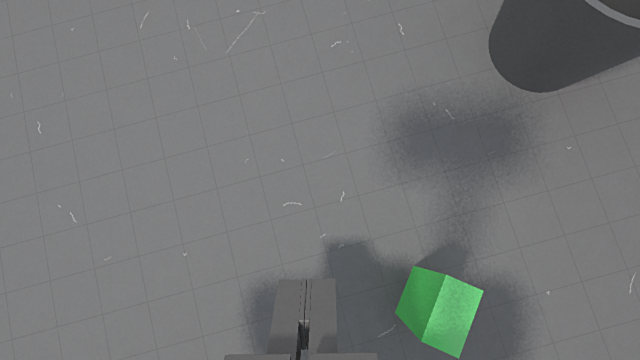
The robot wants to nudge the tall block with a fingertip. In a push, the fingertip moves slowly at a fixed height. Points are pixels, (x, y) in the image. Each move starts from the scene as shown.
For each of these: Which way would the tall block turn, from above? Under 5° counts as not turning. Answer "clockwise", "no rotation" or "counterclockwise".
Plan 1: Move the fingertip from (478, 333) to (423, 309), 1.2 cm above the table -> clockwise
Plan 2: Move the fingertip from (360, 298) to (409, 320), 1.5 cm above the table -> counterclockwise
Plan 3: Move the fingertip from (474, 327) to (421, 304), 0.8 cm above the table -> clockwise
